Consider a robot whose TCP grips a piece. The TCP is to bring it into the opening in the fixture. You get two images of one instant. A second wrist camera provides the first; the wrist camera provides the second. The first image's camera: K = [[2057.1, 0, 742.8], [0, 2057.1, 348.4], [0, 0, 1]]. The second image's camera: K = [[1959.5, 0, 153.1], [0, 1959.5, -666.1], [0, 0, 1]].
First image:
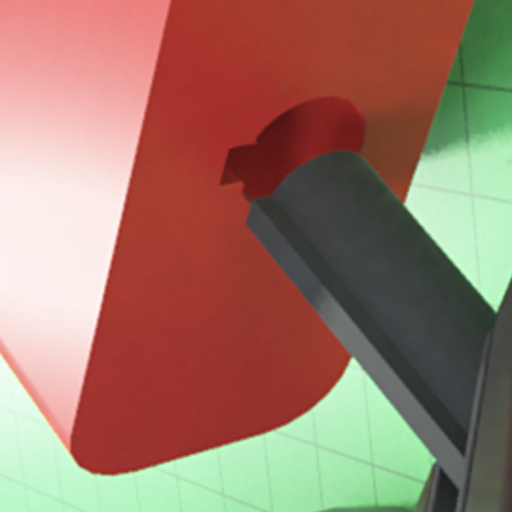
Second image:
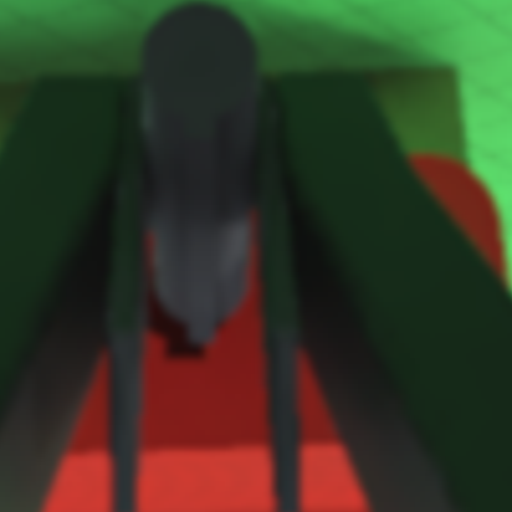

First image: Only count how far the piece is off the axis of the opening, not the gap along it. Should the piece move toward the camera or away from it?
toward
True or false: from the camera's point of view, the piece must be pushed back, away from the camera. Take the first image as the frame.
False
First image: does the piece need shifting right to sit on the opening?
yes
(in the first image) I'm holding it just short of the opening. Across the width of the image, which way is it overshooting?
To the left.
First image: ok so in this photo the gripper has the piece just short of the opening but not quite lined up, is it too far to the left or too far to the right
too far to the left
